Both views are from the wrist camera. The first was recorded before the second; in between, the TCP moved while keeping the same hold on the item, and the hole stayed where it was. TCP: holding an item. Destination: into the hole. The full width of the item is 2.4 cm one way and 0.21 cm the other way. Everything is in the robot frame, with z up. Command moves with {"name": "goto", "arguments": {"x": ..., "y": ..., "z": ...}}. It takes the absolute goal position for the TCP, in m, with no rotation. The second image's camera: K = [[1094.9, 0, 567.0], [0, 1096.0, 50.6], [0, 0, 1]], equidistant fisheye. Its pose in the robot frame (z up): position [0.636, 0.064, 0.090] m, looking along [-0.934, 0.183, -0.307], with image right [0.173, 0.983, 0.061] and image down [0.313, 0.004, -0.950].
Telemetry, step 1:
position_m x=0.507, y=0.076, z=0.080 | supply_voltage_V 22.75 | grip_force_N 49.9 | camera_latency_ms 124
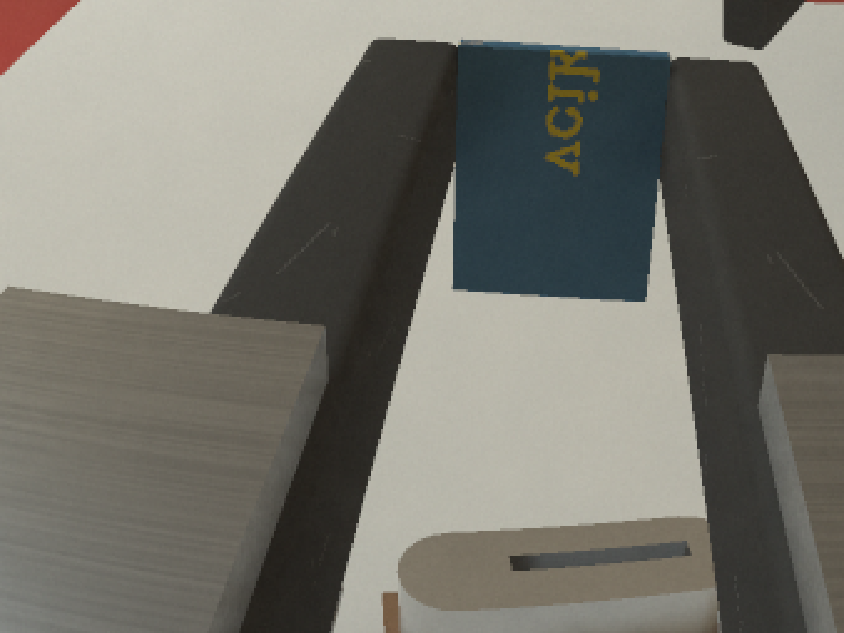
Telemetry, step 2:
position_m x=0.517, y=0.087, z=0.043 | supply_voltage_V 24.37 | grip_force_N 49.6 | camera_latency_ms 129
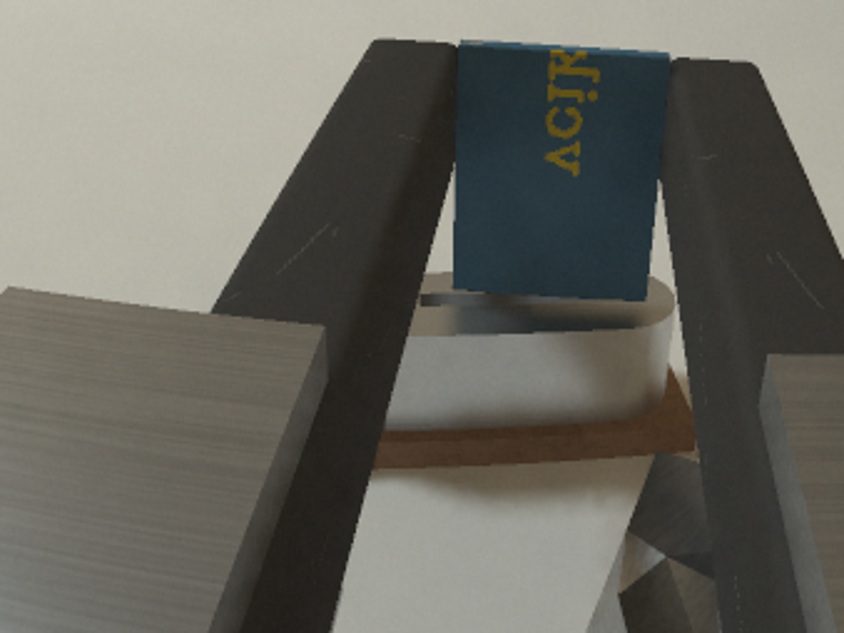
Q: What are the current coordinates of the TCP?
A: x=0.517, y=0.087, z=0.043
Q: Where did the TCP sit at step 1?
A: x=0.507, y=0.076, z=0.080
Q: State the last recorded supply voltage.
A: 24.37 V
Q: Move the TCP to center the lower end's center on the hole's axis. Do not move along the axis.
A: {"name": "goto", "arguments": {"x": 0.516, "y": 0.083, "z": 0.043}}
